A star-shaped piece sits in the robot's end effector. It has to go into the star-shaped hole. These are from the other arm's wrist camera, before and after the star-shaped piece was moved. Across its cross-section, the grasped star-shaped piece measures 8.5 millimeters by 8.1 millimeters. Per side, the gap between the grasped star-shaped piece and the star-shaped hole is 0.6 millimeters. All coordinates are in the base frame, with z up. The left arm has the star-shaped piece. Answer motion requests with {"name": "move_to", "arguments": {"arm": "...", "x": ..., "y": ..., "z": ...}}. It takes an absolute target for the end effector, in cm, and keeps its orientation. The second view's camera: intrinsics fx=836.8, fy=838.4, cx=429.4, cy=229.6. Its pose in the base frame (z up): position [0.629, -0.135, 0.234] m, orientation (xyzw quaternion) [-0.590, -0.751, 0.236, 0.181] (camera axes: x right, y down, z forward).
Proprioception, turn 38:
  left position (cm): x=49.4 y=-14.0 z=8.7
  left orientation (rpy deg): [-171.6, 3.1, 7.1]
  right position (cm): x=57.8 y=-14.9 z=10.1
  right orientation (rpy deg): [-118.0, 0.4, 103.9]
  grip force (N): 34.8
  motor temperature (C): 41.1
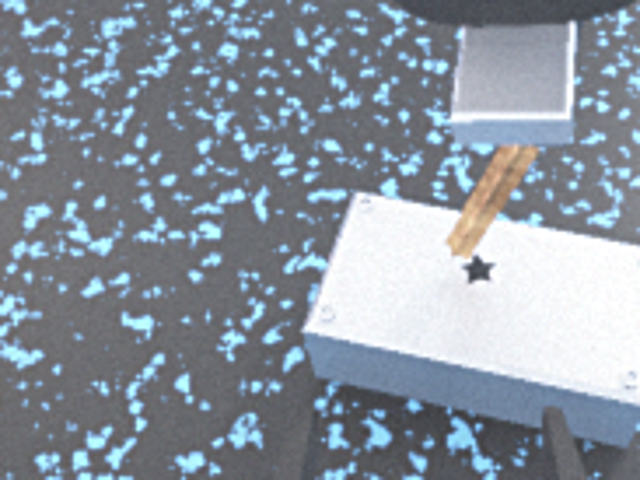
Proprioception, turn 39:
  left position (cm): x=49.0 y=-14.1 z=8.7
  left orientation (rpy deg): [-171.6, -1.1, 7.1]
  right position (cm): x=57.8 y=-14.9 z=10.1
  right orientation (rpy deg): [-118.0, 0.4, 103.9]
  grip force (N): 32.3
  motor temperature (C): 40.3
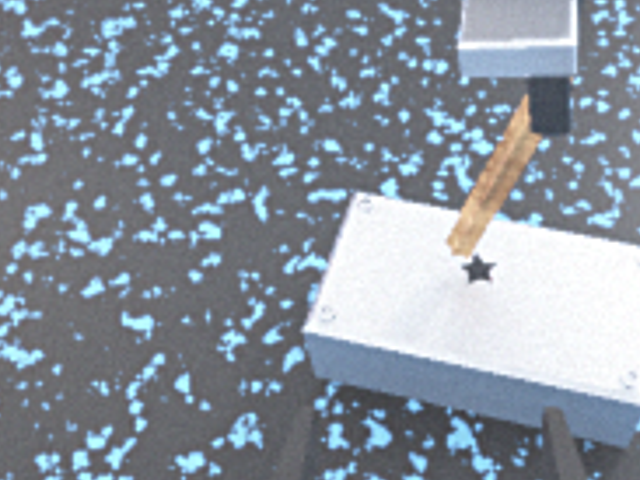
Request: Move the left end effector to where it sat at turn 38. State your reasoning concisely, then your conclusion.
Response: Now at x=49.0 y=-14.1 z=8.7
Move by x=0.4 y=0.1 z=0.0
x: 49.0 + 0.4 = 49.4
y: -14.1 + 0.1 = -14.0
z: 8.7 + 0.0 = 8.7
Final answer: {"name": "move_to", "arguments": {"arm": "left", "x": 49.4, "y": -14.0, "z": 8.7}}
